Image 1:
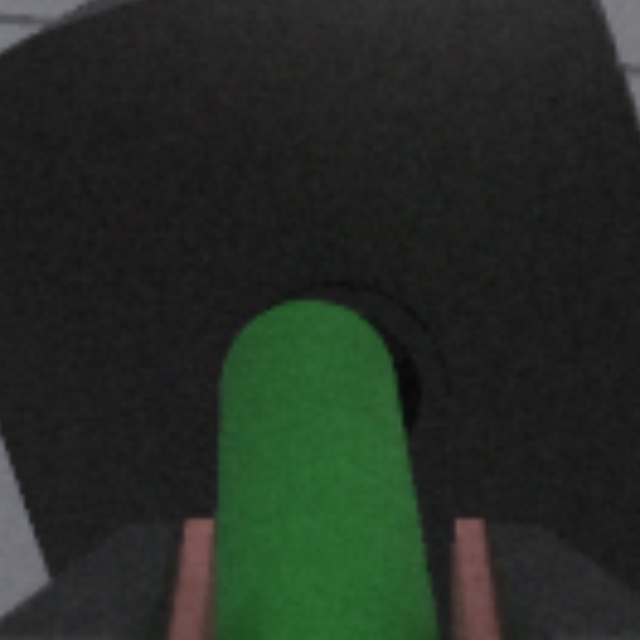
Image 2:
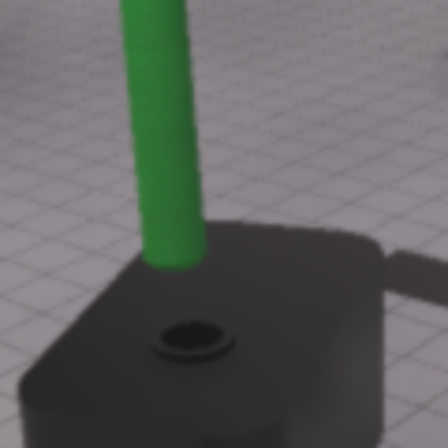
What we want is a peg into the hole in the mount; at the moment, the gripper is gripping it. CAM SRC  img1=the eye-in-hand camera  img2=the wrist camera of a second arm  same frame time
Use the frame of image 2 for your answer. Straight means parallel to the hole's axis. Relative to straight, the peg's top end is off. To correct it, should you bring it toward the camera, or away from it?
toward
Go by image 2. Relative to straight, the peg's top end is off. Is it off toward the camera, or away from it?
away
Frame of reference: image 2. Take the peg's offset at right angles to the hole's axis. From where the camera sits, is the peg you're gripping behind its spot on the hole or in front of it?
In front
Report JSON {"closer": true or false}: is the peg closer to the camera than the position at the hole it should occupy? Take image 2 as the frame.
{"closer": true}
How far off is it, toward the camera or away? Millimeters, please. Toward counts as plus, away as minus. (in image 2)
+3.3 mm
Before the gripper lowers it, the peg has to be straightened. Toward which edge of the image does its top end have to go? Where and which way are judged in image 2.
Right
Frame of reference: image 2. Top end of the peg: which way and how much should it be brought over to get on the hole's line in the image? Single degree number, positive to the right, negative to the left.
2°
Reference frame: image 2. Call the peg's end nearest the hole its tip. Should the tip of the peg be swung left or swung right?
It should be swung left.
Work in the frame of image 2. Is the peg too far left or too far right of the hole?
left
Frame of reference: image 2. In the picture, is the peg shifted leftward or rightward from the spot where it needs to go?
It's shifted leftward.
